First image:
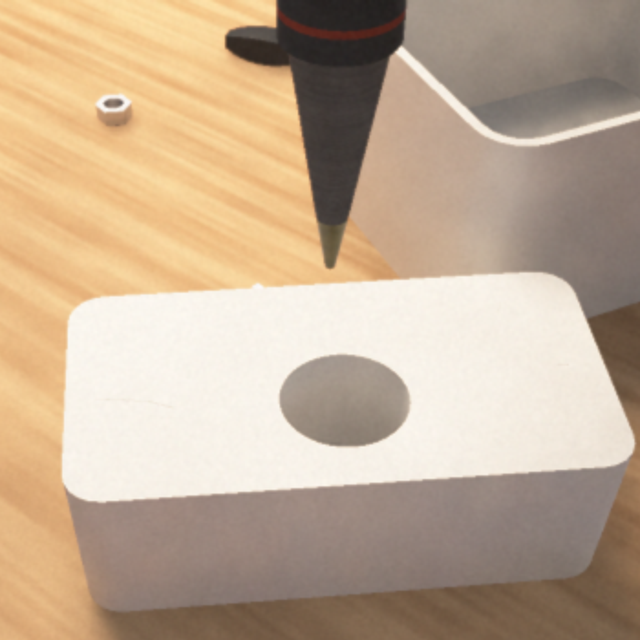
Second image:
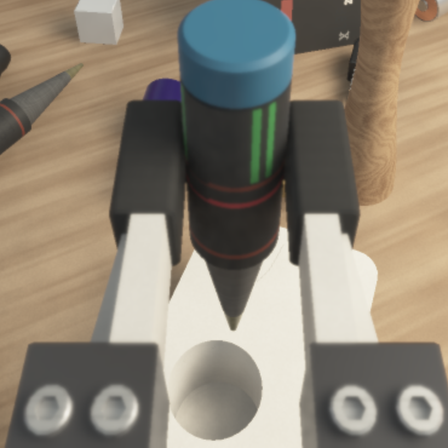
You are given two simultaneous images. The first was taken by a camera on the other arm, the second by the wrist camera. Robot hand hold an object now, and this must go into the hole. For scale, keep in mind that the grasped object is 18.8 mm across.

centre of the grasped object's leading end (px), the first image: [330, 266]
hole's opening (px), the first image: [344, 399]
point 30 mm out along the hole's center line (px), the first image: [353, 275]
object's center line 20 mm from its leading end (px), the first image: [334, 164]
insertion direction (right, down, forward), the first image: [0.00, 0.62, 0.78]
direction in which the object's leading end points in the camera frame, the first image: [0.00, 0.64, 0.77]
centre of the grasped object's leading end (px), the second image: [233, 327]
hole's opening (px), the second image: [215, 387]
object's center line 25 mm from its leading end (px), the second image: [233, 271]
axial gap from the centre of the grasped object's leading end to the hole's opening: 29.0 mm
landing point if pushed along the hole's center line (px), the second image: [234, 380]
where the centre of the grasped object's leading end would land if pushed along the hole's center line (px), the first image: [324, 384]
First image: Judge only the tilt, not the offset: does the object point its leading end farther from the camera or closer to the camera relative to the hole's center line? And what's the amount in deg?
1° closer
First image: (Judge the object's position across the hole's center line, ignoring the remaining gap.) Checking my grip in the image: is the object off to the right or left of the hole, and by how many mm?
Left, 4.2 mm
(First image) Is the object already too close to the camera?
No
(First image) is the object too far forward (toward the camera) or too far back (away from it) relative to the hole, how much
too far back, 3.7 mm
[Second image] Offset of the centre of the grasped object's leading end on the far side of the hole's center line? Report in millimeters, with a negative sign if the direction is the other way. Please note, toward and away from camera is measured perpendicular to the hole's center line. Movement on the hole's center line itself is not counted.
1.5
